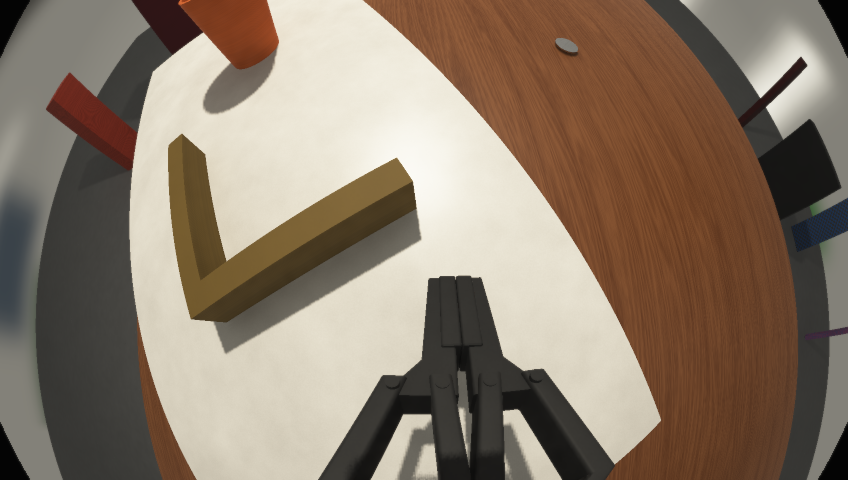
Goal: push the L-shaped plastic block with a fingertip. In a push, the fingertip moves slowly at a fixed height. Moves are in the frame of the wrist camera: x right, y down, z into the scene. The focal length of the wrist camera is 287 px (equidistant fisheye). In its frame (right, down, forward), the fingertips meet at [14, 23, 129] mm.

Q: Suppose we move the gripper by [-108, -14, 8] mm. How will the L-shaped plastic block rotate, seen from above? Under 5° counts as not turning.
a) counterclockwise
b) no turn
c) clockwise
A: b

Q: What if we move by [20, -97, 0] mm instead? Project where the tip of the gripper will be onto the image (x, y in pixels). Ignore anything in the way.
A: [490, 92]

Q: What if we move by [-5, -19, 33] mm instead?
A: [440, 246]
